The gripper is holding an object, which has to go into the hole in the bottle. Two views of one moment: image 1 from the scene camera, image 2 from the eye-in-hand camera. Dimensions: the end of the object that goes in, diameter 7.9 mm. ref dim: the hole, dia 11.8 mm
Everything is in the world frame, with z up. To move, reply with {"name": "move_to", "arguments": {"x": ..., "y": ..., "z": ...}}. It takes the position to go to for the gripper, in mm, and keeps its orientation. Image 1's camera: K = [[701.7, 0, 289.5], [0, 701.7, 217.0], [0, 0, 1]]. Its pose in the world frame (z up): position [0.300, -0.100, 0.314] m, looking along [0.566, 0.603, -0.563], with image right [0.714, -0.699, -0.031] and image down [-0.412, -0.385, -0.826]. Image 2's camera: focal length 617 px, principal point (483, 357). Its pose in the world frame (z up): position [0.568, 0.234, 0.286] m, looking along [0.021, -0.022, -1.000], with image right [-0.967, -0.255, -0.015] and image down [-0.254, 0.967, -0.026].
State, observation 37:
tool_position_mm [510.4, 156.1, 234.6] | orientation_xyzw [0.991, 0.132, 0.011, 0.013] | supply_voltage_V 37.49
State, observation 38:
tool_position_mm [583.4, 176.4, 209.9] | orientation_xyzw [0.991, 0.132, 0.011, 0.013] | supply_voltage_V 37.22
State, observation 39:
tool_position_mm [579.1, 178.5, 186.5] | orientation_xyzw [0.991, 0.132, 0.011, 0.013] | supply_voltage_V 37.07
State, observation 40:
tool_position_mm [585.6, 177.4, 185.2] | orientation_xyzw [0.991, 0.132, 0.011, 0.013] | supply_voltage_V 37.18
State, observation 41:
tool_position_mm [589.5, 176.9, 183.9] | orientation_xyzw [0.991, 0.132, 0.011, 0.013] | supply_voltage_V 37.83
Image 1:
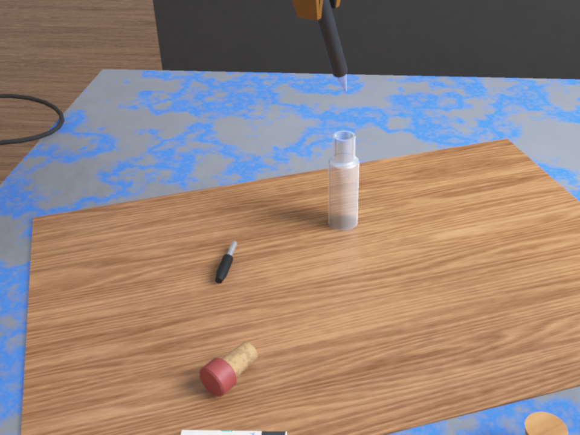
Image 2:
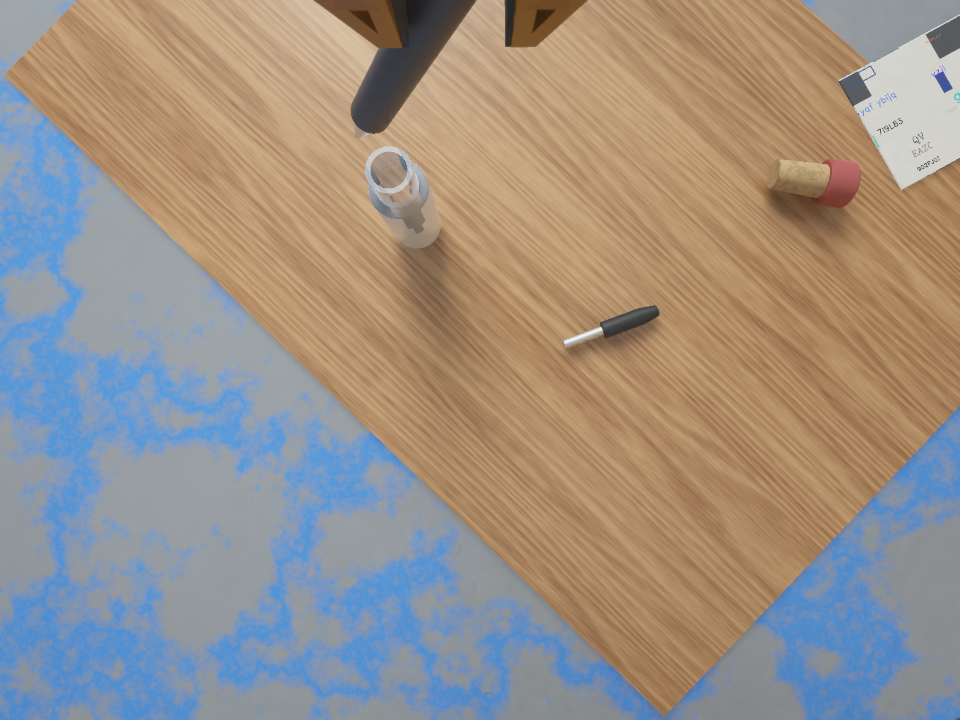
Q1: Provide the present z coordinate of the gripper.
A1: 183.9
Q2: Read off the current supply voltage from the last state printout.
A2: 37.83 V
